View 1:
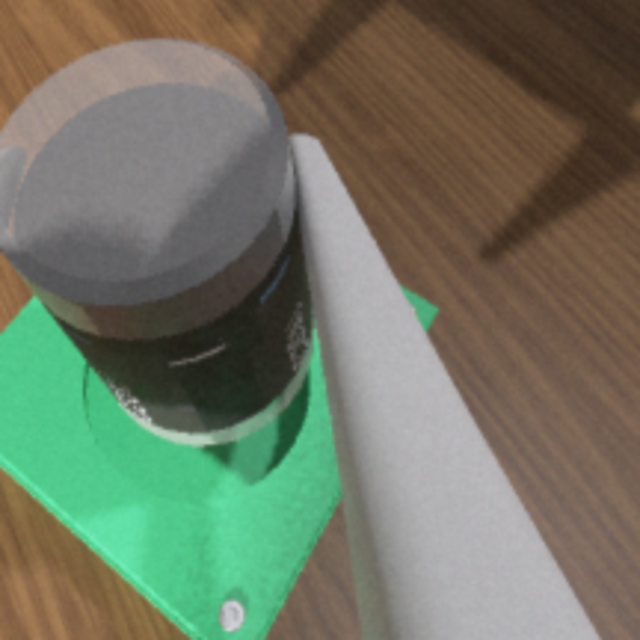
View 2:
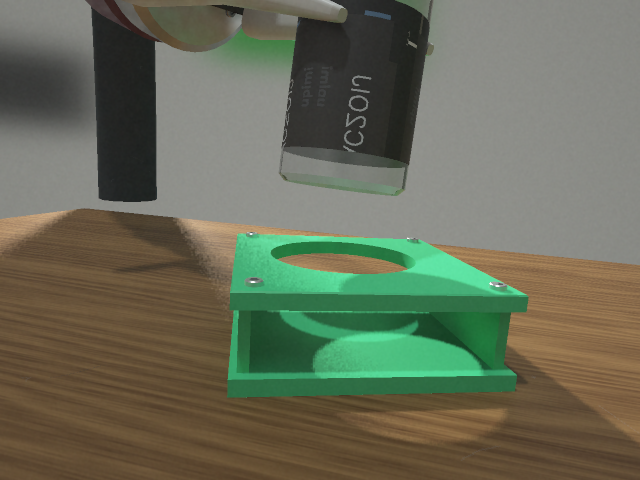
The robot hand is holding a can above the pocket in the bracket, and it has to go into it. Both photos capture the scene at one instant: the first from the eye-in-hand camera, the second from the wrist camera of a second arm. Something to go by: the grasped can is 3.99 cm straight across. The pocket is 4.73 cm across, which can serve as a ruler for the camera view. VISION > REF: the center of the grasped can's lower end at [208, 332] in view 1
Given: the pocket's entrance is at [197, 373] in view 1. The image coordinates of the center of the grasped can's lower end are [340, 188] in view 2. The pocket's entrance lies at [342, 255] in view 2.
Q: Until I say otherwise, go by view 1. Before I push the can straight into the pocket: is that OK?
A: No. Swing the can's upper end 7° right, pivoting on its lower end. Move the can 3.1 mm left. Then guide it straight in.
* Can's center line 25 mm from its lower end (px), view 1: [184, 274]
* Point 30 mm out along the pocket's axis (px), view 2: [349, 162]
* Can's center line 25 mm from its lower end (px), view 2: [351, 107]
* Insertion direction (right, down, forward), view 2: [-0.06, 0.98, 0.18]
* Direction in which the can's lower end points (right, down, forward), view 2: [-0.14, 0.99, 0.08]
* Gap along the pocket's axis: 22.0 mm
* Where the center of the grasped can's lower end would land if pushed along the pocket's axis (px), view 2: [335, 256]
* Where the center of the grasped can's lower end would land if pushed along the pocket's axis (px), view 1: [212, 374]
